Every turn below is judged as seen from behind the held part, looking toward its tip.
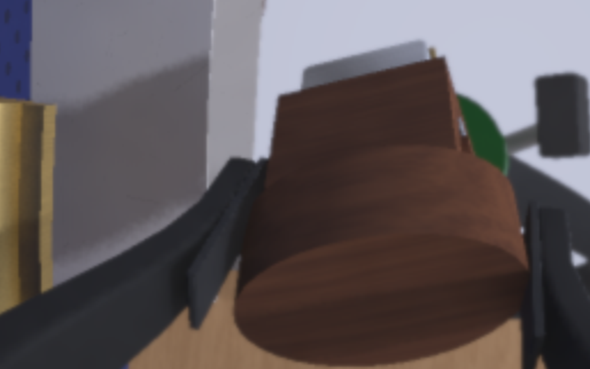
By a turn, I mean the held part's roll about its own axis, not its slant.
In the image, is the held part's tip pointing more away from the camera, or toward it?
Away
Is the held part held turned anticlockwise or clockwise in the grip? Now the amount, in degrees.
Anticlockwise, 19.6°
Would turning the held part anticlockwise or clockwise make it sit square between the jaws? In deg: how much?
Clockwise, 19.6°
